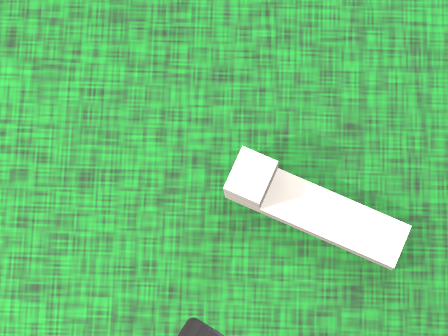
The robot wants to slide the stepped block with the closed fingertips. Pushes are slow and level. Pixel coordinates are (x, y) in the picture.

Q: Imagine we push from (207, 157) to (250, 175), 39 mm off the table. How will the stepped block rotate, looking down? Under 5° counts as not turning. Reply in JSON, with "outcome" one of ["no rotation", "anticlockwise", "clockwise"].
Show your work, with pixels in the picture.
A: In the picture, it goes mostly right.
The center of mass is at (300, 202). Projected to the push's height, it's at (301, 197).
The push's line passes through the center of mass.
Pushing right, through the center of mass, slides it with almost no turn.
Answer: {"outcome": "no rotation"}
